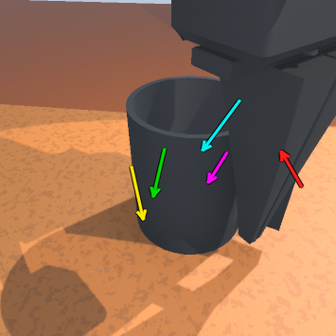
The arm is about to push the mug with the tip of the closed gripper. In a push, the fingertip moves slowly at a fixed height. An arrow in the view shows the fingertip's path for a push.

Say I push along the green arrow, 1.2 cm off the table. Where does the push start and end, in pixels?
From (164, 149) to (153, 196)

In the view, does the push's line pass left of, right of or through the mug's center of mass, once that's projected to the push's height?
Left of it

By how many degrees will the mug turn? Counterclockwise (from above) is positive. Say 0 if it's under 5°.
38
